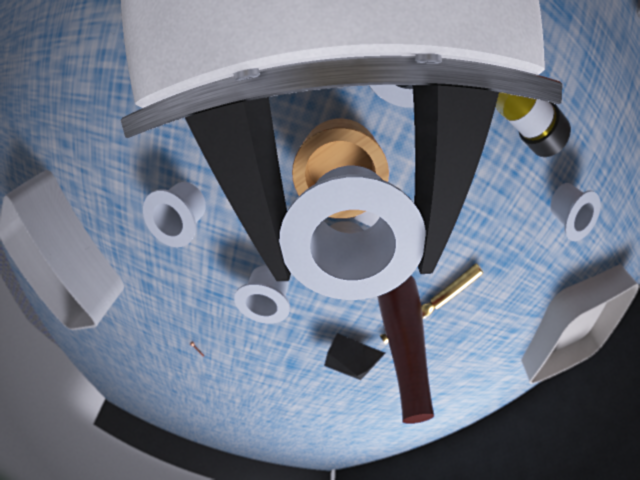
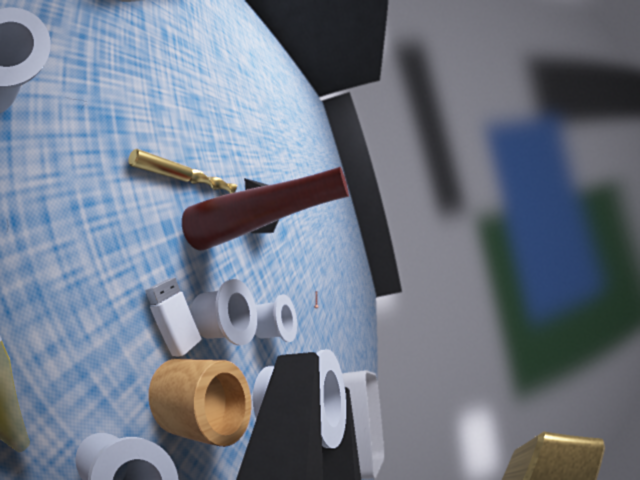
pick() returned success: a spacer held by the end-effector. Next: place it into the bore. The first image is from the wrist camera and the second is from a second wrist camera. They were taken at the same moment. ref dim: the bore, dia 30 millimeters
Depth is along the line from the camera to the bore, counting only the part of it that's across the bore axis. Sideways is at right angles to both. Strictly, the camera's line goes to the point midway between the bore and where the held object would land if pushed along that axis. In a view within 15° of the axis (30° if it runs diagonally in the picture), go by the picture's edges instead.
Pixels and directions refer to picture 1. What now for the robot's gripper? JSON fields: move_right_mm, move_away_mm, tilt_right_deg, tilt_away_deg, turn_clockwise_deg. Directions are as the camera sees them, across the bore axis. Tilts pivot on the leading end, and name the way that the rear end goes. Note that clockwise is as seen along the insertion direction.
{"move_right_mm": -3.4, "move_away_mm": -2.1, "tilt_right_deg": 0, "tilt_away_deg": 0, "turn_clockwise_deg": 0}
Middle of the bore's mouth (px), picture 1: x=340, y=175
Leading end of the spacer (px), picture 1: x=350, y=205
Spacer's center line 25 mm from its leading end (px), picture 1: x=353, y=248
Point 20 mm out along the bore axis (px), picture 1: x=340, y=194
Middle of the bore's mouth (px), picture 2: x=226, y=403
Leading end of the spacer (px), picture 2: x=272, y=400
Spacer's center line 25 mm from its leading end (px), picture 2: x=332, y=398
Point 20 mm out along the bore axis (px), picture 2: x=265, y=406
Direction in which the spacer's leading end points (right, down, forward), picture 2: [-0.94, 0.23, 0.24]
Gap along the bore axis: 24.8 mm
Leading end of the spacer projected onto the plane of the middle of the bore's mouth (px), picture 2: x=223, y=397
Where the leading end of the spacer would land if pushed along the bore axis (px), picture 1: x=348, y=180
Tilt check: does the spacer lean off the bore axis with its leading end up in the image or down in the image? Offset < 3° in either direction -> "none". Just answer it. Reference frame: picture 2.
none
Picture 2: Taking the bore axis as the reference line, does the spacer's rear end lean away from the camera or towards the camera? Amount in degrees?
0°
